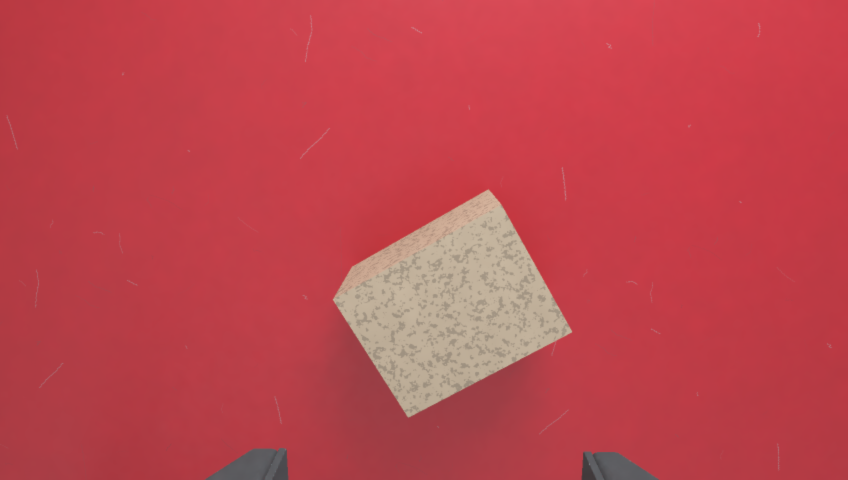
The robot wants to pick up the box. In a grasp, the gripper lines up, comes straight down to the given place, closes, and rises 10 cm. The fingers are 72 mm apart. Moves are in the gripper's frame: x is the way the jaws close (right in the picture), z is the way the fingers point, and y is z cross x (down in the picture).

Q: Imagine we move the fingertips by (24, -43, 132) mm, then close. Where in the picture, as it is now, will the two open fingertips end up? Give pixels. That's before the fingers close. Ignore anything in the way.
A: (408, 218) and (563, 218)

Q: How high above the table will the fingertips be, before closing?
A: 57 mm

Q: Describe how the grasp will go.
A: It slips out as the fingers close.
